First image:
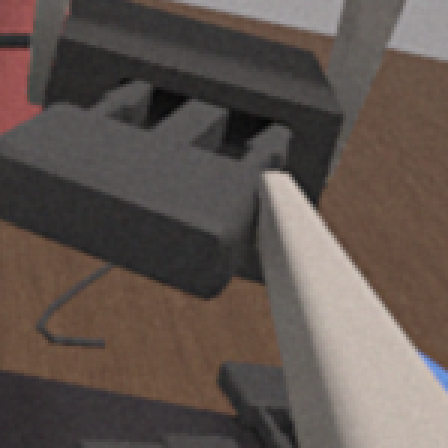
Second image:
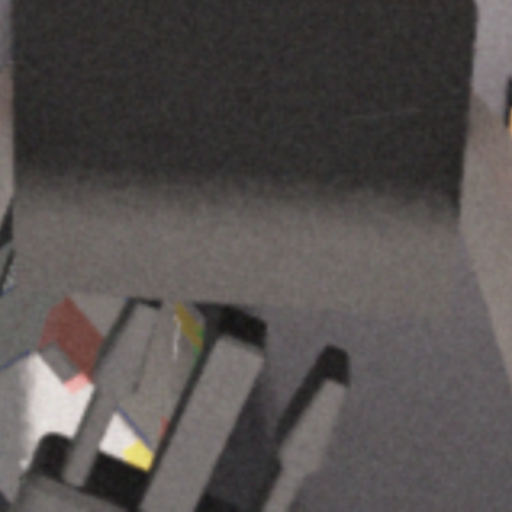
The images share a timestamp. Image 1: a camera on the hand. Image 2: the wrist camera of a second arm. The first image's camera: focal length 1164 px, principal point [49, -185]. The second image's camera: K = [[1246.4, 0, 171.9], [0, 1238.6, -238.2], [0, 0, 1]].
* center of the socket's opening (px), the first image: [201, 120]
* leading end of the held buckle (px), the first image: [207, 123]
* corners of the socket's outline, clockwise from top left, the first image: [120, 76], [294, 125], [283, 164], [109, 115]
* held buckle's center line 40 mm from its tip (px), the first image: [110, 204]
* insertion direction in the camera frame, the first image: [0.08, -0.08, 0.99]
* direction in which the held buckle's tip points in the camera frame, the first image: [0.39, 0.02, 0.92]
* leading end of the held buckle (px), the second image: [244, 327]
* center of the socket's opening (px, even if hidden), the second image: [247, 262]
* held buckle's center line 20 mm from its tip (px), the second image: [176, 473]
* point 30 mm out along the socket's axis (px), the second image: [237, 498]
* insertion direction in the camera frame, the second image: [0.02, -0.97, -0.25]
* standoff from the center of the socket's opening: 6.3 mm
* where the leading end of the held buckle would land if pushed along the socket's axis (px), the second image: [247, 274]
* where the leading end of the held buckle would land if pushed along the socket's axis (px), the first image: [205, 108]
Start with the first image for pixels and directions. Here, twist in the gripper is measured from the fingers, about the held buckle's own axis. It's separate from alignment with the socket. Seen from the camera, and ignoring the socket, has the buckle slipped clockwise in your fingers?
Yes
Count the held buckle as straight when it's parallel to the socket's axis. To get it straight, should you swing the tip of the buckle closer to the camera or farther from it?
closer
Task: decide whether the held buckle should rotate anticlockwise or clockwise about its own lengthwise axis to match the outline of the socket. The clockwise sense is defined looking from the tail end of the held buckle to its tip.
clockwise
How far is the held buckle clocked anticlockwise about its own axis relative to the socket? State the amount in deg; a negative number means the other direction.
3.6
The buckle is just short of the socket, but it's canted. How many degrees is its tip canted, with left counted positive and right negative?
-17.4°
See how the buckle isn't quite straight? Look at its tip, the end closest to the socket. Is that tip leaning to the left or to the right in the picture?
Right
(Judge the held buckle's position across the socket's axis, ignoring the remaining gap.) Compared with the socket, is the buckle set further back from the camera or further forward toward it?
Further forward
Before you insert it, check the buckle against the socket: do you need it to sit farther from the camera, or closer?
Farther
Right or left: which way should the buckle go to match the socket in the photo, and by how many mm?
Left, 0.8 mm
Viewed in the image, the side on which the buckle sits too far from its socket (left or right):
Right
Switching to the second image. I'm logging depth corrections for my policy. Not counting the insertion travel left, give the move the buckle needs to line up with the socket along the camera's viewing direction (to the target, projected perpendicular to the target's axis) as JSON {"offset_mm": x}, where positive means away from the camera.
{"offset_mm": 1.9}
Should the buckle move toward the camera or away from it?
away
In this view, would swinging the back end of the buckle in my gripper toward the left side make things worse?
Yes
